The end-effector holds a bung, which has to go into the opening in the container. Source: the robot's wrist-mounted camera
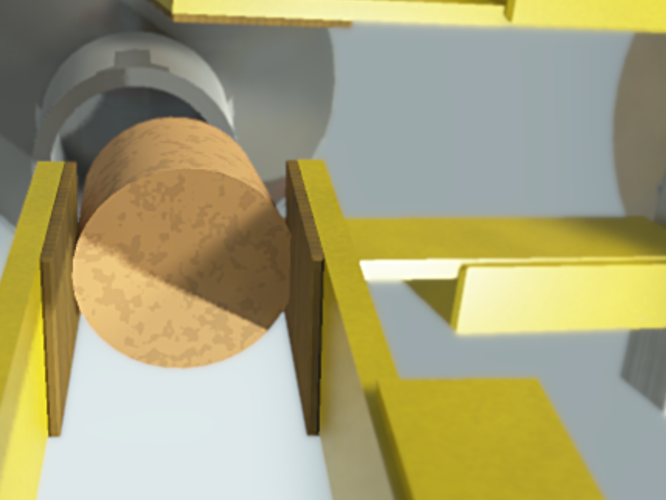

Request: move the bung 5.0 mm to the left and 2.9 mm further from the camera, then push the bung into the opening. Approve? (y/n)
No. Tilt the bung's rear end 2° to the left and 3° nearer to the camera, pivoting on its leading end. Then make that move, and guide it straight in.
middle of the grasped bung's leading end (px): x=170, y=199
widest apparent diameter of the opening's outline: 170 px
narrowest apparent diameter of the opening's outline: 159 px
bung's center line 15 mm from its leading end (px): x=179, y=245
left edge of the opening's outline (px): x=51, y=173
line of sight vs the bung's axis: 25°
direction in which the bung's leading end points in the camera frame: [-0.07, -0.36, 0.93]
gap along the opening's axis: 22.4 mm
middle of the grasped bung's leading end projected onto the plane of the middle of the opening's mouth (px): x=165, y=149
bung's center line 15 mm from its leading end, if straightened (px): x=174, y=240
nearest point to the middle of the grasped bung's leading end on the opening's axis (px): x=137, y=220
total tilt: 4°
